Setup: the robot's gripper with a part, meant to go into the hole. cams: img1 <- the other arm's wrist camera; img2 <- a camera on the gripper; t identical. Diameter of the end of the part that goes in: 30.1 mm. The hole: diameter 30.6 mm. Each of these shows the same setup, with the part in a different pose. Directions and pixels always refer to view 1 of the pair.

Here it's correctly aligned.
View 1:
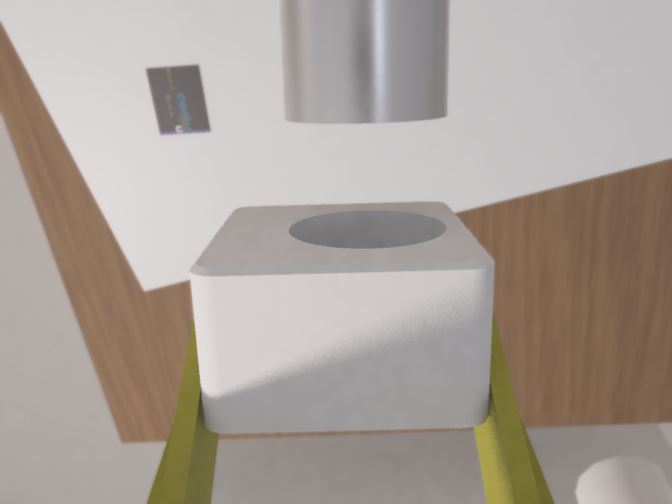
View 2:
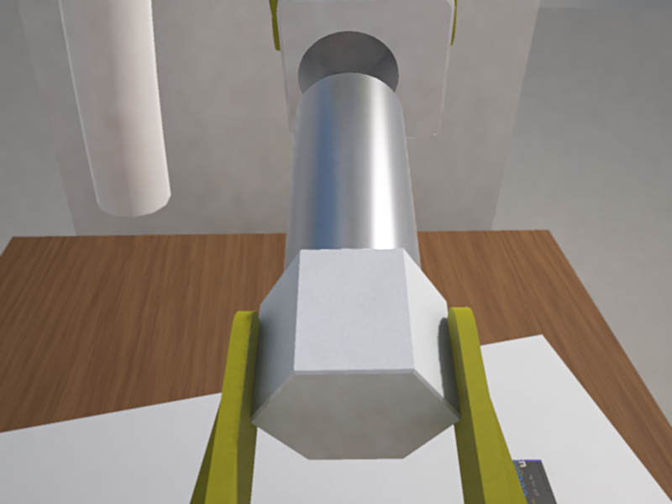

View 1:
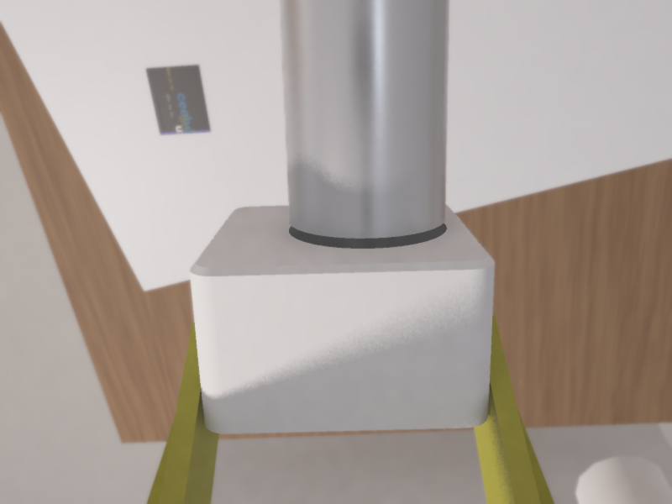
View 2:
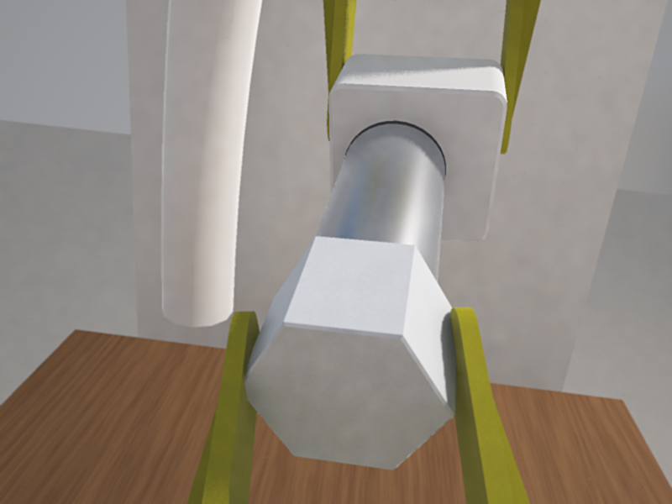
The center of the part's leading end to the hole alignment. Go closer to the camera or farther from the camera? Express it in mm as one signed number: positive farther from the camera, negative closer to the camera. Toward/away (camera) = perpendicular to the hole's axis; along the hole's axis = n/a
0
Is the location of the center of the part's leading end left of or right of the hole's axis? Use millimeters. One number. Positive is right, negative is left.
0
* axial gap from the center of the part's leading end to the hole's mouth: 2 mm

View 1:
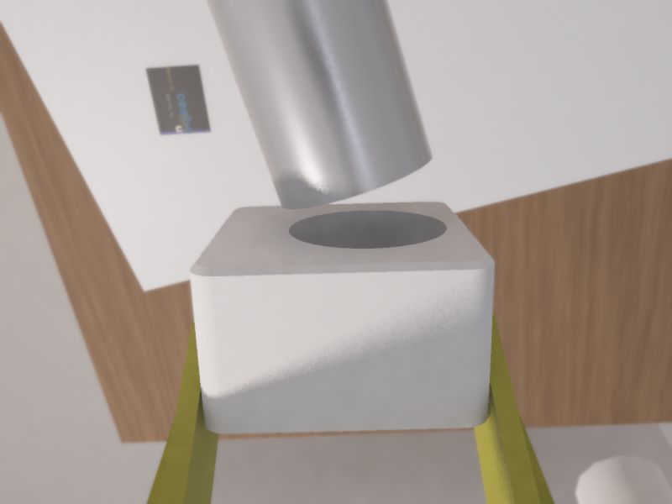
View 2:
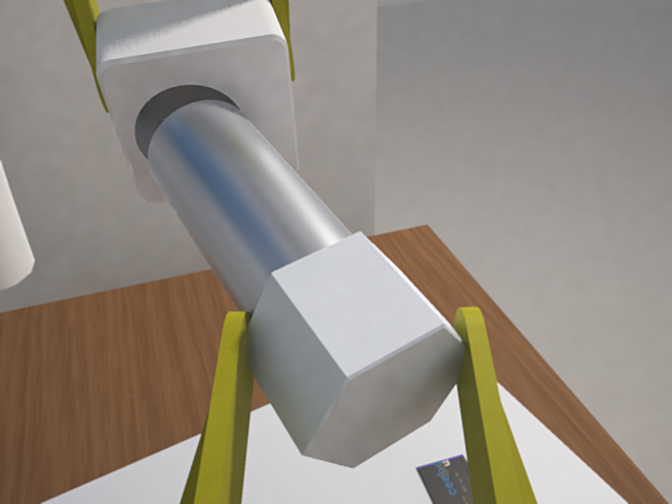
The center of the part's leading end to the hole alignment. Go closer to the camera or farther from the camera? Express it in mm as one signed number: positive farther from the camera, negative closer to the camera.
0
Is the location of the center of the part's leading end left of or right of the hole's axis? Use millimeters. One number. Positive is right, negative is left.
-2
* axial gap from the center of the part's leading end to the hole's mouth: 10 mm
